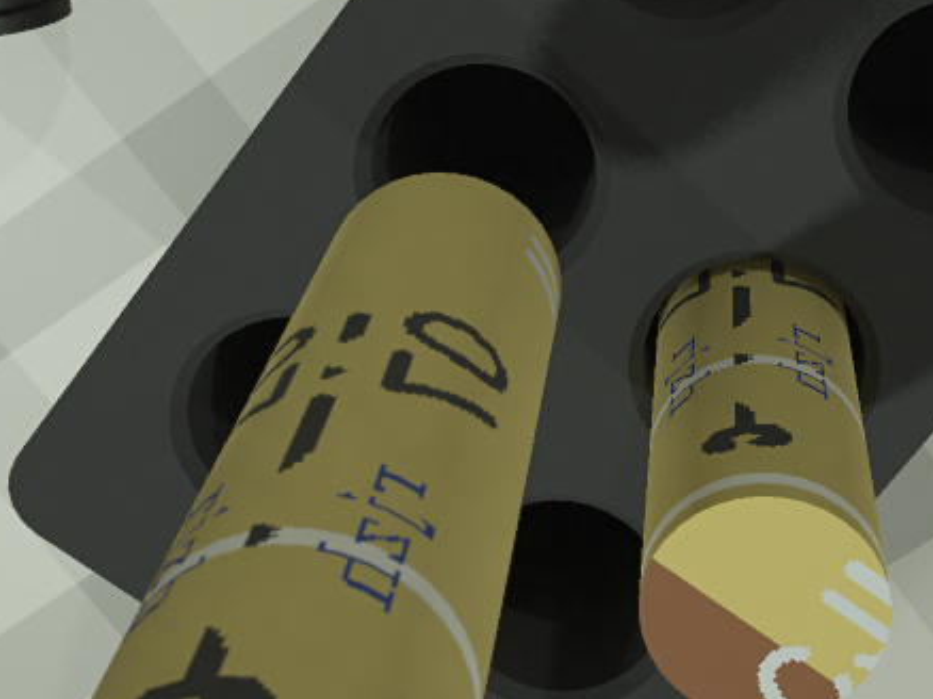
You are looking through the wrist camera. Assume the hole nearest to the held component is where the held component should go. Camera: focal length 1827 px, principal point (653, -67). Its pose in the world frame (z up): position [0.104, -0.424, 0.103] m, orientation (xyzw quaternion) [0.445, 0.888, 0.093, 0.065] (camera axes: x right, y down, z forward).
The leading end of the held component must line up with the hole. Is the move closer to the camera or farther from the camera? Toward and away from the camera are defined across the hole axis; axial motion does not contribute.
farther

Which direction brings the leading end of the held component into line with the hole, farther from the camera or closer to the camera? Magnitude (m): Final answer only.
farther, 0.0008 m

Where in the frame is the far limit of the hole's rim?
(446, 276)

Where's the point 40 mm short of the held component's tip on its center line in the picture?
(330, 606)

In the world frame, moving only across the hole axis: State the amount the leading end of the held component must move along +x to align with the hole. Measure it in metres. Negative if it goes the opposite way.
0.0008

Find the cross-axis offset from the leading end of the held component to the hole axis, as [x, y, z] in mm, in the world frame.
[0.8, 0.3, 0.0]

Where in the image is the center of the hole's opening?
(481, 177)

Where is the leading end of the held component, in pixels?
(443, 284)

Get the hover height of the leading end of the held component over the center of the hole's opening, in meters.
0.0241 m

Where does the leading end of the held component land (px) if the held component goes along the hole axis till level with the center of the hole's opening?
(484, 168)

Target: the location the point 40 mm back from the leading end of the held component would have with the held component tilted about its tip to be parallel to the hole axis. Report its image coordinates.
(329, 607)

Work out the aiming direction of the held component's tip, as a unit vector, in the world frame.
[0.00, 0.00, -1.00]
